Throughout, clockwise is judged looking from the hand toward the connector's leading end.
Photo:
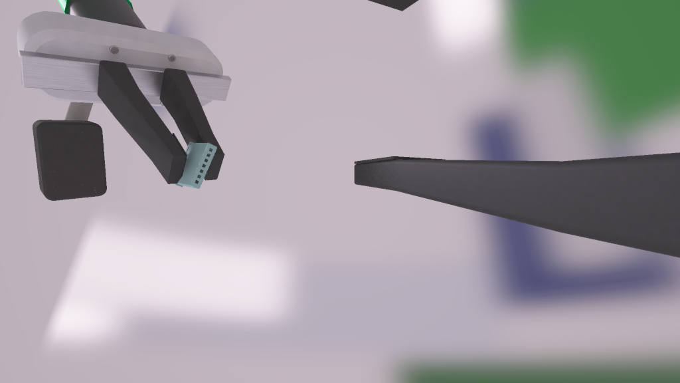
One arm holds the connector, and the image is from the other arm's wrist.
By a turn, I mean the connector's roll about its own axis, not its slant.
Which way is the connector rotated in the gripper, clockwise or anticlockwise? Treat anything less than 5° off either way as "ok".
anticlockwise
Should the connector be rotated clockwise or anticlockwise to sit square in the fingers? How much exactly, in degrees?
clockwise, 28.0°
